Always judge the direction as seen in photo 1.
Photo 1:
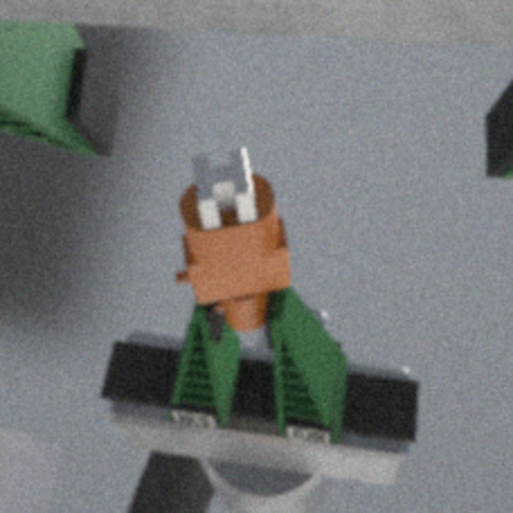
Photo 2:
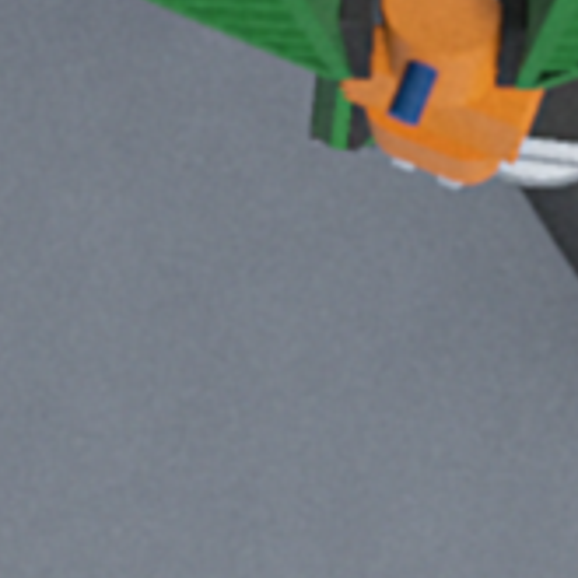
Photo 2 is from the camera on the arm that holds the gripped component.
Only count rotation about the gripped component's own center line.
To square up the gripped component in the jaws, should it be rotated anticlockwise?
no
